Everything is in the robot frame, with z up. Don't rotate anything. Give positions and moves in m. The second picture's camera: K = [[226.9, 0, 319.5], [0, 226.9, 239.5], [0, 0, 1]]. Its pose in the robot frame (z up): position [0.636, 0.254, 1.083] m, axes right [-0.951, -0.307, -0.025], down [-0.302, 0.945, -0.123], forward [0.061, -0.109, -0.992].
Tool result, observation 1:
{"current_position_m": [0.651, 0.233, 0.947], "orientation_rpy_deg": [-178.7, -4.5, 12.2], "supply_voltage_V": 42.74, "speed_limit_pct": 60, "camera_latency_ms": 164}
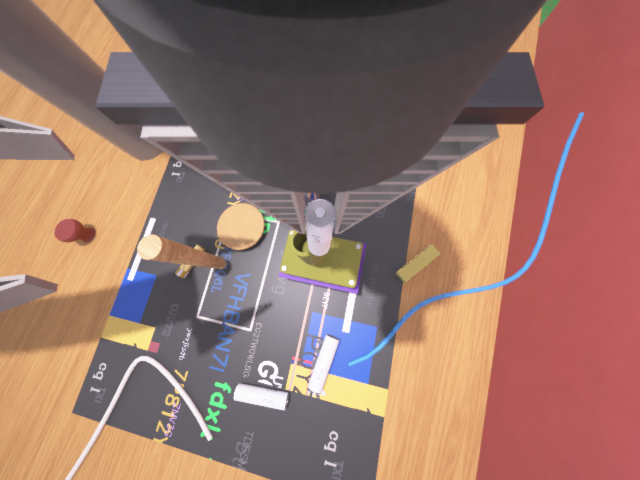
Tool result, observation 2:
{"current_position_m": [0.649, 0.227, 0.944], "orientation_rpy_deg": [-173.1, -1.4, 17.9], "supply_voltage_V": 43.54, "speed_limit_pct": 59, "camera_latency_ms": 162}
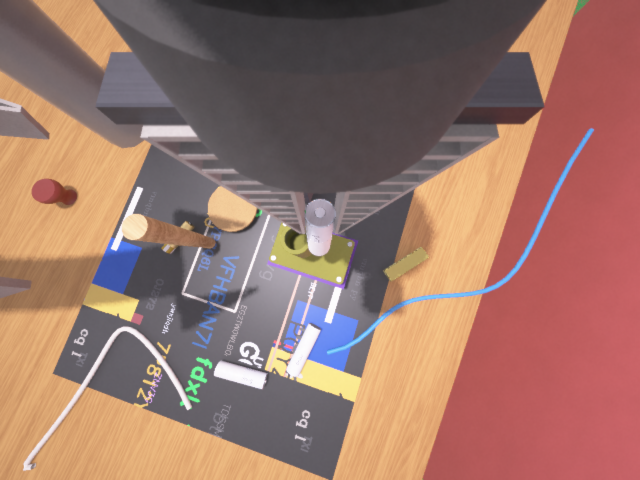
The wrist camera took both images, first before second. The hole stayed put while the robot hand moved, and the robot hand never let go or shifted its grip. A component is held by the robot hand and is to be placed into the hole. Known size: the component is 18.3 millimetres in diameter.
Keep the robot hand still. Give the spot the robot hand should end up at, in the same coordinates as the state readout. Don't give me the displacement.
[0.649, 0.227, 0.944]
